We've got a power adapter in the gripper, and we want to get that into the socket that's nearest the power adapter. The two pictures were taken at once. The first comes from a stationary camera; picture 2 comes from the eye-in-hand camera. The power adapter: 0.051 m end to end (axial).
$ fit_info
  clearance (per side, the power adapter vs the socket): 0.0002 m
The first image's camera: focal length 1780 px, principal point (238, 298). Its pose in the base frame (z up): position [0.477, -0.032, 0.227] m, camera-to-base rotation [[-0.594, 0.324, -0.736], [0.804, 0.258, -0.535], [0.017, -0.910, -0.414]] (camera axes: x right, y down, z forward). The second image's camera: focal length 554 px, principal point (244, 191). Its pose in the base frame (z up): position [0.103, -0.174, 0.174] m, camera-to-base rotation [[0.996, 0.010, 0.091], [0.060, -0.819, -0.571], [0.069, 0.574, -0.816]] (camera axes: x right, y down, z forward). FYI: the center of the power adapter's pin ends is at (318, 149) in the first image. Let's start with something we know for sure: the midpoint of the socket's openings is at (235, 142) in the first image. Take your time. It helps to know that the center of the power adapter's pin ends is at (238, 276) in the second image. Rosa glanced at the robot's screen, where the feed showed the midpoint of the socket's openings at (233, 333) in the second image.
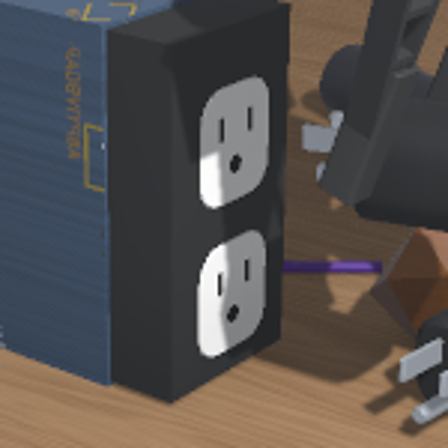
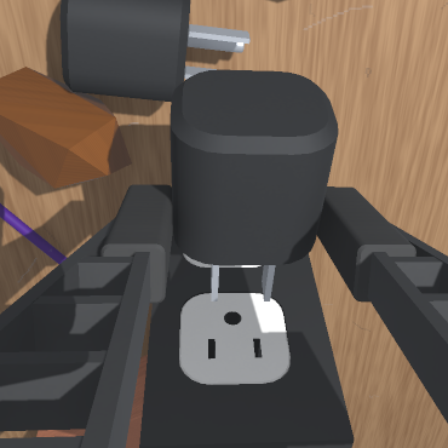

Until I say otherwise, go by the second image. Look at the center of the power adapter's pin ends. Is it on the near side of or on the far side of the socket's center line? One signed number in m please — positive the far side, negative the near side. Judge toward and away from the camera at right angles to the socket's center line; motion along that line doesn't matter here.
-0.0040
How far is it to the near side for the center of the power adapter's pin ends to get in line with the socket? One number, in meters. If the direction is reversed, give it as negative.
-0.0040
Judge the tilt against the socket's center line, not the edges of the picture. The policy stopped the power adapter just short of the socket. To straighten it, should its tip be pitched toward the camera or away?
Its tip should be pitched toward the camera.
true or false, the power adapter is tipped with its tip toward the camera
false
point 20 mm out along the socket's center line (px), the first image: (297, 159)
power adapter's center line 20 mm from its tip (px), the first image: (384, 158)
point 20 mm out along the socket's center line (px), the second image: (237, 282)
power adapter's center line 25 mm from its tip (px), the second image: (245, 202)
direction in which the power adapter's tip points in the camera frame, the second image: [-0.06, 0.75, 0.65]
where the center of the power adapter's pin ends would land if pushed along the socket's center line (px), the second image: (233, 344)
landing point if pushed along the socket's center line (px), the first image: (236, 128)
